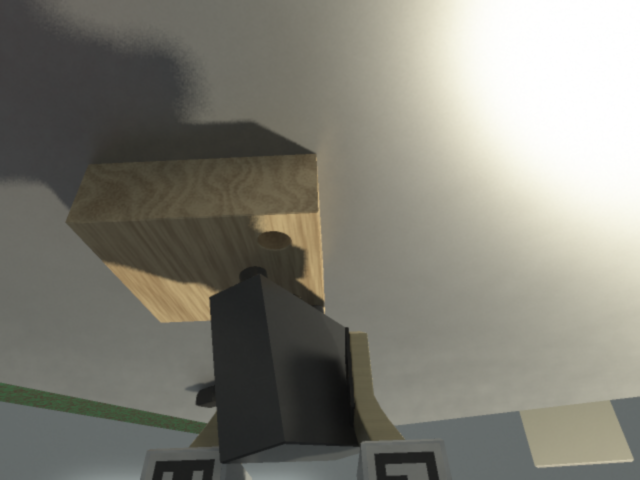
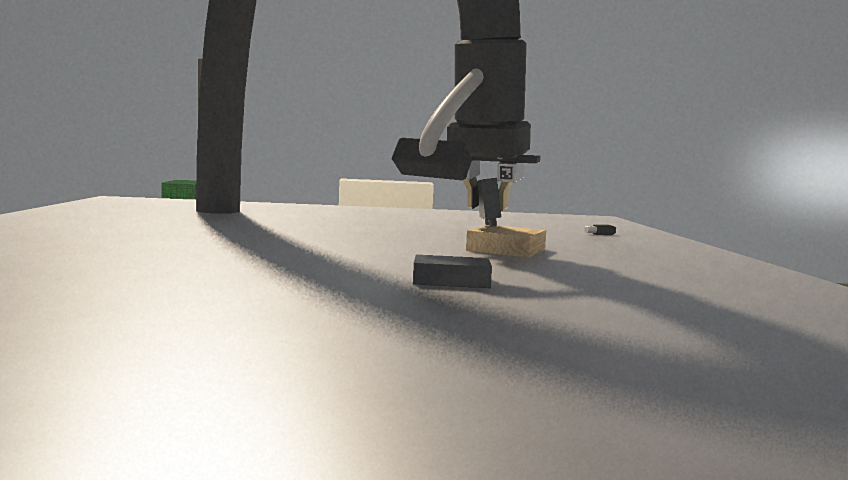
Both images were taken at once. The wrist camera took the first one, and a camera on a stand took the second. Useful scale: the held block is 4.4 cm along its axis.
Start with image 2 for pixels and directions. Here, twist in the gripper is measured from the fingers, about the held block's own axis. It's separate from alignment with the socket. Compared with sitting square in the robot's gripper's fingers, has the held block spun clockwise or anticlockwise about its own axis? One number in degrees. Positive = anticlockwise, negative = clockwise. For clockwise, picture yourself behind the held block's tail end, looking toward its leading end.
25
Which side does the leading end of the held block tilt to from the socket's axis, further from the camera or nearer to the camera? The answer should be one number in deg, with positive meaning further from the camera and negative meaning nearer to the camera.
-3
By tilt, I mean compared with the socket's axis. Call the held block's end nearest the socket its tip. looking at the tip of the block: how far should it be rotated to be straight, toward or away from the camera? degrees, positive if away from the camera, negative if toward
+3°
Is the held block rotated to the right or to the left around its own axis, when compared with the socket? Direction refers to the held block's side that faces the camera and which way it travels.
Right
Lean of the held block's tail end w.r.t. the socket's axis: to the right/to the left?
Left
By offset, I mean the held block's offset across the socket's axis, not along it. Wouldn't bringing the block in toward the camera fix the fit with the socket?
Yes
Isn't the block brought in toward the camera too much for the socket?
No
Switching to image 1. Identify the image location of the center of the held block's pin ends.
[285, 292]
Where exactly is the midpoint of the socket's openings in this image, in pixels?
[281, 274]
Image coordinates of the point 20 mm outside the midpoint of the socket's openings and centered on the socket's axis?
[279, 340]
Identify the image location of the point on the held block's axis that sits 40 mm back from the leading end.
[312, 435]
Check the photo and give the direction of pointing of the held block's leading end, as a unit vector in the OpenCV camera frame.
[-0.21, -0.81, 0.55]
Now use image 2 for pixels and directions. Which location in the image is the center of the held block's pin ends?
[491, 225]
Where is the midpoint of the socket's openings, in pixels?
[489, 228]
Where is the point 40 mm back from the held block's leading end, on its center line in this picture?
[486, 183]
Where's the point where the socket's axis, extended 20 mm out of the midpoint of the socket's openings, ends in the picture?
[490, 207]
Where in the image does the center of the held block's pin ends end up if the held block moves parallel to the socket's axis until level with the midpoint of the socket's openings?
[491, 227]
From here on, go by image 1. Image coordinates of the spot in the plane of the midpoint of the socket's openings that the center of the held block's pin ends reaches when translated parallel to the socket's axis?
[285, 285]
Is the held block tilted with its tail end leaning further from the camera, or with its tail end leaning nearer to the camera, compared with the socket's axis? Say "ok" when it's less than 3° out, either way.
ok
